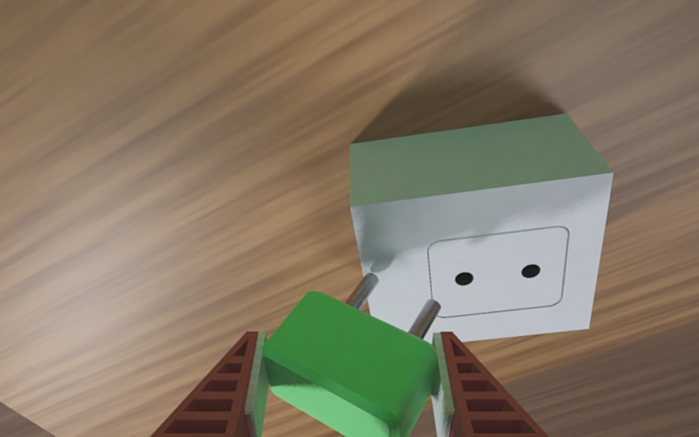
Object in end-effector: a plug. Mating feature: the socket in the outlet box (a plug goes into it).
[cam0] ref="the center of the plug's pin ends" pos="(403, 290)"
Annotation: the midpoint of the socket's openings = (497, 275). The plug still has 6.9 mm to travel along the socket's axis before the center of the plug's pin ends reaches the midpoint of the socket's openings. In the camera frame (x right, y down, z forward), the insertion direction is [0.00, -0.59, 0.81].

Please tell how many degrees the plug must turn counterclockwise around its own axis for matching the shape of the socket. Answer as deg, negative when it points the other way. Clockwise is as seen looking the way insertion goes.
9
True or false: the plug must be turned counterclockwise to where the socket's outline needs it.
True
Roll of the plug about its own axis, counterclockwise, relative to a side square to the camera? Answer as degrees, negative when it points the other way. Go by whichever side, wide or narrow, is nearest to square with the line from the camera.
19
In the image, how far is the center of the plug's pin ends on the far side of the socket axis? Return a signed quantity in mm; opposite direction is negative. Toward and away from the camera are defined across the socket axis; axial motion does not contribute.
-8.1
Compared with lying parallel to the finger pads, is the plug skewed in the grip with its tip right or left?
Right
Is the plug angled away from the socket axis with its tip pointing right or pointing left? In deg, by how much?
32 degrees right
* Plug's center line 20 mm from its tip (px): (367, 343)
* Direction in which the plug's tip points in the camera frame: [0.52, -0.60, 0.61]
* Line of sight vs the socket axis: 44 degrees
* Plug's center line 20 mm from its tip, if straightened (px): (409, 346)
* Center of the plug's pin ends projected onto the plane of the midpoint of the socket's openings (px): (401, 273)
